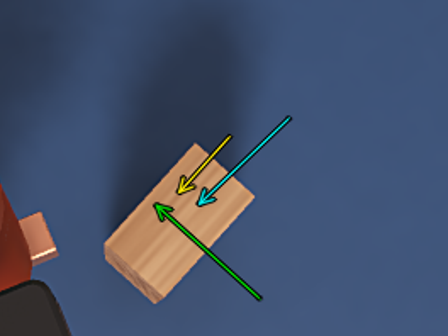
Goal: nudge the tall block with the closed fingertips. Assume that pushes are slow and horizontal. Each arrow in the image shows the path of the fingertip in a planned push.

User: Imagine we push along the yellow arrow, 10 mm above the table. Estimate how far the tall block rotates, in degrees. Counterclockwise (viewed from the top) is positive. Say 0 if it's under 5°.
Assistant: 11
